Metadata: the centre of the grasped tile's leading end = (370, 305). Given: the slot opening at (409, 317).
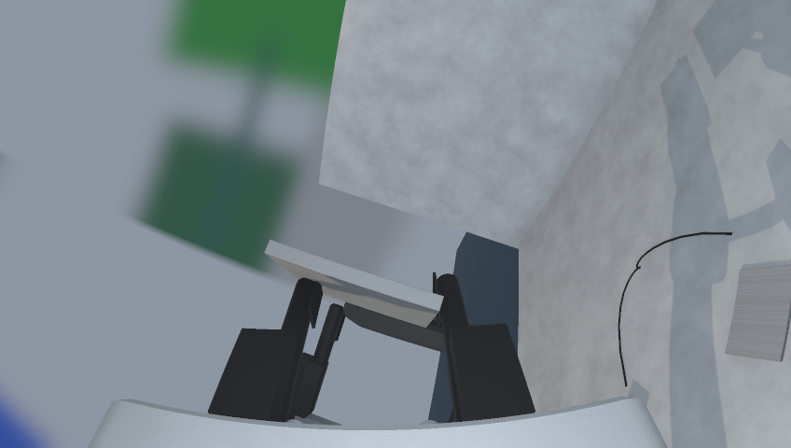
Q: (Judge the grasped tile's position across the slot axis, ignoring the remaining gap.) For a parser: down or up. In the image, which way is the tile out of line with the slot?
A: up
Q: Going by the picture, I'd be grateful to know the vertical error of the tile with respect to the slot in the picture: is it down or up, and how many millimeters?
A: Up, 4.9 mm
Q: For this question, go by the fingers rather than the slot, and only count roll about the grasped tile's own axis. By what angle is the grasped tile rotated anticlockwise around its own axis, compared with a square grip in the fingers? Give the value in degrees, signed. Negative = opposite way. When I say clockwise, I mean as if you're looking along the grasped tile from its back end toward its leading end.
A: -20
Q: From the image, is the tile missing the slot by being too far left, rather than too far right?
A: Yes
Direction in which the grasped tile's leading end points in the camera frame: [0.01, 0.35, 0.94]
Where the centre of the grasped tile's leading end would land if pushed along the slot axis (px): (373, 310)
